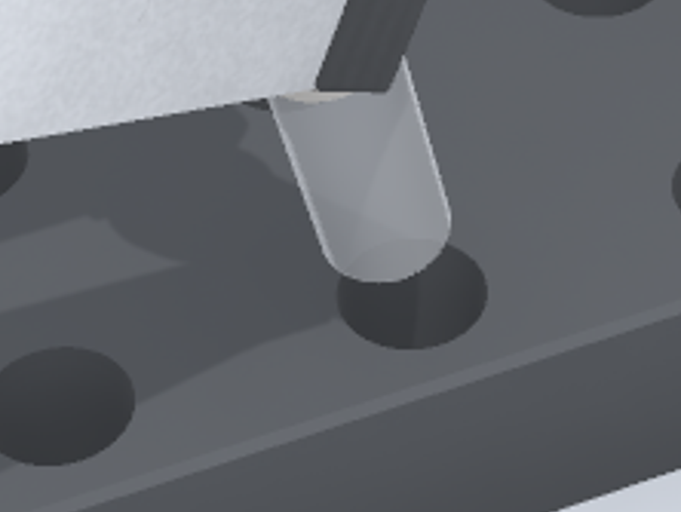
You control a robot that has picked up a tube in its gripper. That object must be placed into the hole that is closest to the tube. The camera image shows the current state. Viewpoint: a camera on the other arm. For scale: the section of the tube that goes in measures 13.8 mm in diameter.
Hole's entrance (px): (411, 293)
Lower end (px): (388, 235)
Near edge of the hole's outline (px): (415, 349)
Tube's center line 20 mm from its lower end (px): (345, 105)
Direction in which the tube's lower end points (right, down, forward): [0.19, 0.54, 0.82]
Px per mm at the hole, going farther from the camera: 6.8
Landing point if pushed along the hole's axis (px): (392, 296)
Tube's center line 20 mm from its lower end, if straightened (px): (378, 92)
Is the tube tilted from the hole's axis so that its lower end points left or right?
Right
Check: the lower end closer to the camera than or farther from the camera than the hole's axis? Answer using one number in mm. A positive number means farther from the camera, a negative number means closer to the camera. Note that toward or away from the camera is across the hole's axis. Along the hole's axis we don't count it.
-0.3
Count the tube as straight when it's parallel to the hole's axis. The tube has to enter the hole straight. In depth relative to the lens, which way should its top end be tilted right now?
Away from the lens
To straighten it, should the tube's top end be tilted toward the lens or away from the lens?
Away from the lens, 4 degrees.
